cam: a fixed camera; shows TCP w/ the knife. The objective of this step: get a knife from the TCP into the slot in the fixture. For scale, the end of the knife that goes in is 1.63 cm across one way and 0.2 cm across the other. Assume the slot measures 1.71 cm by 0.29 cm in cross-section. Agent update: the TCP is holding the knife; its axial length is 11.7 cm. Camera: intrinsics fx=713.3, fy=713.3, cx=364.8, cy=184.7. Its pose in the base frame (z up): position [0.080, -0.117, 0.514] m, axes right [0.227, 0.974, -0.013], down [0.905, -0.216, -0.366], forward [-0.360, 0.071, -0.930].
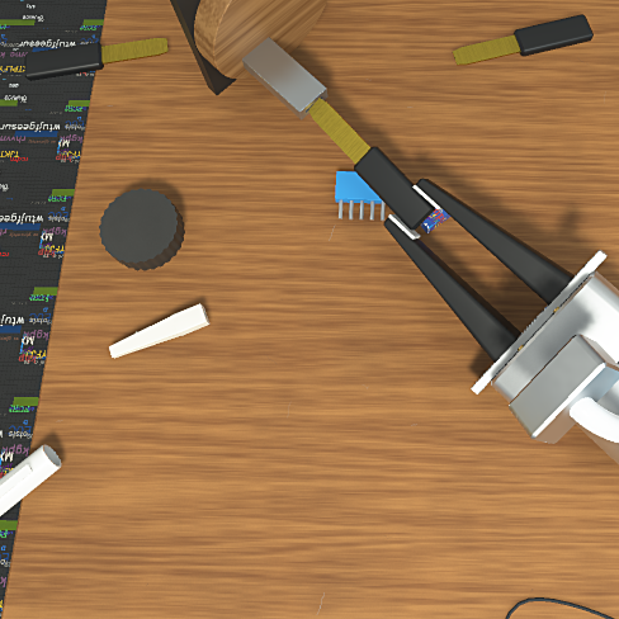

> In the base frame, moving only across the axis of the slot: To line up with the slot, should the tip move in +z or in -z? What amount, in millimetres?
2.0 mm -z

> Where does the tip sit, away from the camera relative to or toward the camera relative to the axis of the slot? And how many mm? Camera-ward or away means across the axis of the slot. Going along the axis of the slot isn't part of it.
Hard to tell from this view: somewhere between 5.0 mm toward and 5.0 mm away. I'd look again from closer, or from another side.

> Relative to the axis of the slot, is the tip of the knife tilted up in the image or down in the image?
Up

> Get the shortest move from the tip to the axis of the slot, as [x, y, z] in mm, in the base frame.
[-0.3, 0.4, -2.0]

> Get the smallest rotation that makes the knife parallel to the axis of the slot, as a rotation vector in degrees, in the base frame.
[3, -4, 3]

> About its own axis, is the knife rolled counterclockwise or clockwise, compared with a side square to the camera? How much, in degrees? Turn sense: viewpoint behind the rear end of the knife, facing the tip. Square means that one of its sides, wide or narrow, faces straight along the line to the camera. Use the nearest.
15 deg counterclockwise

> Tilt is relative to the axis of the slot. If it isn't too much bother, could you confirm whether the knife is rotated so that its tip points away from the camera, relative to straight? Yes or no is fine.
No

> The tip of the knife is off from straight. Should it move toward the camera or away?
away

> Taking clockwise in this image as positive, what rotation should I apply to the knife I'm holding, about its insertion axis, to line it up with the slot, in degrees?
+30°

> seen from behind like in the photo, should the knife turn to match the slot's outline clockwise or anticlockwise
clockwise

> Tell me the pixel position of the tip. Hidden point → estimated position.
[314, 104]

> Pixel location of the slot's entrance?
[314, 104]

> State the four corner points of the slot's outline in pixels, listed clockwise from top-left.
[305, 110], [322, 96], [322, 97], [305, 112]

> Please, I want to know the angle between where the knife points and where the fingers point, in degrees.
6

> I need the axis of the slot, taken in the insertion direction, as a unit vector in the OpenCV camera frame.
[-0.71, -0.65, 0.27]

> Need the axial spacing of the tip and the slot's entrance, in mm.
0.7

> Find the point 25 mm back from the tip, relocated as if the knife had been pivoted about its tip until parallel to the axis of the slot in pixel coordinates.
[338, 125]

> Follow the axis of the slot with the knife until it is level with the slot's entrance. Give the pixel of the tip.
[313, 103]
